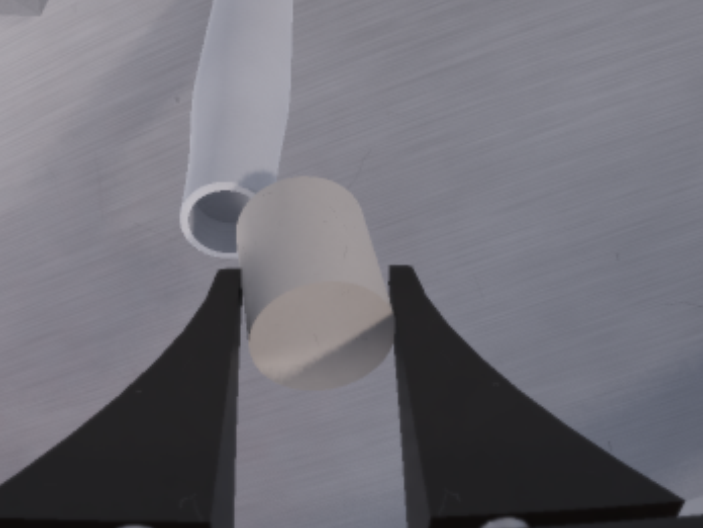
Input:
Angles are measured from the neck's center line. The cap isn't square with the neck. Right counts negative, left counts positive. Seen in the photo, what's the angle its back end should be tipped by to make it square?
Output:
7°

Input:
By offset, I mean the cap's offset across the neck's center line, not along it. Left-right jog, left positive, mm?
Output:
12.1 mm

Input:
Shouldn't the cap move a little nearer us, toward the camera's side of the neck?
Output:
No
